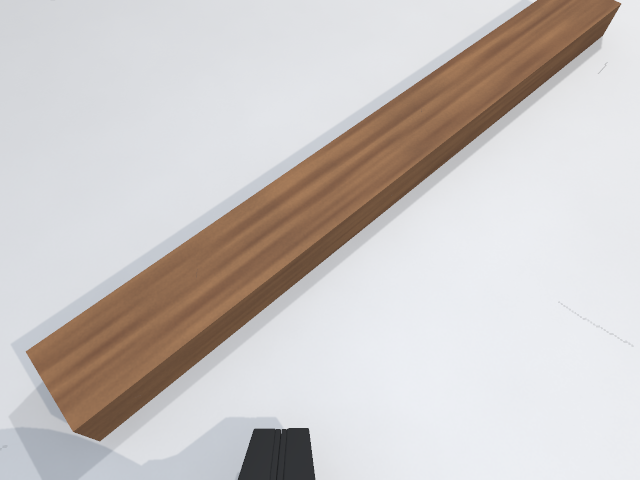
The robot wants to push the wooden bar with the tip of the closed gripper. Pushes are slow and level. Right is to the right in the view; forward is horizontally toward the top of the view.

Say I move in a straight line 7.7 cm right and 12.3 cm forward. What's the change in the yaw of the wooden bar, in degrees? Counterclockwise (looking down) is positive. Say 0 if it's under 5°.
0
